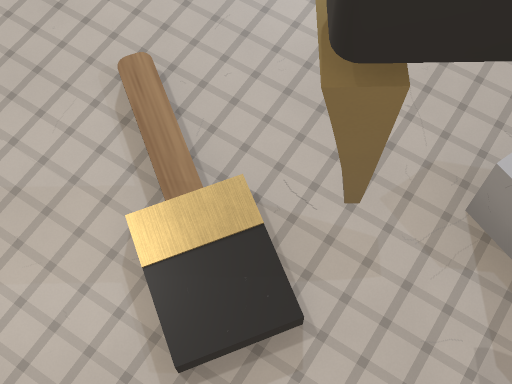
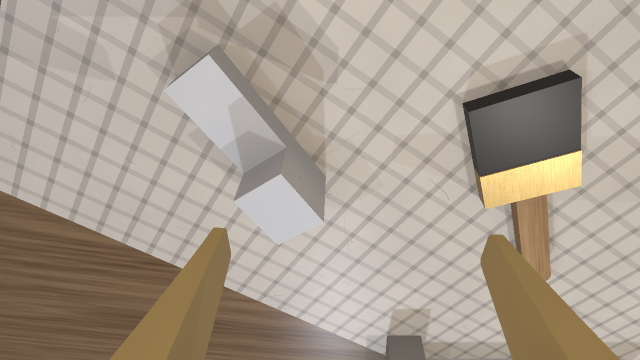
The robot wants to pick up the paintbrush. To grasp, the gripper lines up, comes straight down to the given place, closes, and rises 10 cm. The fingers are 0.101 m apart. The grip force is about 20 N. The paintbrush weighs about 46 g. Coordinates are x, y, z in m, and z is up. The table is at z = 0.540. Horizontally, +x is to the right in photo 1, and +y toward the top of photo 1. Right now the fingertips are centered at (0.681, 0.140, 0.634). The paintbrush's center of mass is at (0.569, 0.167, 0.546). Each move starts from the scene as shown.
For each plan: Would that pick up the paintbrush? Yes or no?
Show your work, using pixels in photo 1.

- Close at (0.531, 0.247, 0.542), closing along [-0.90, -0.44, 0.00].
Open fingertips: (31, 116) and (215, 44)
Their height above the table: 0.002 m
Way in: clear.
The fingers overlap it by 0.010 m from their tips.
Width at the pads: 0.017 m
Once gripped, the pads press on it head-on.
Weight: about 46 g
Center of mass: (192, 217), 0.089 m horizontally from the middle of where it's gripped
The pads can hold that.
Answer: Yes

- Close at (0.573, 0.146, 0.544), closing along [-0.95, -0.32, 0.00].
Open fingertips: (88, 299) and (307, 228)
Their height above the table: 0.004 m
Way in: clear.
The fingers overlap it by 0.009 m from their tips.
Width at the pads: 0.055 m
Once gripped, the pads press on it head-on.
Weight: about 46 g
Center of mass: (192, 217), 0.019 m horizontally from the middle of where it's gripped
The pads can hold that.
Answer: Yes
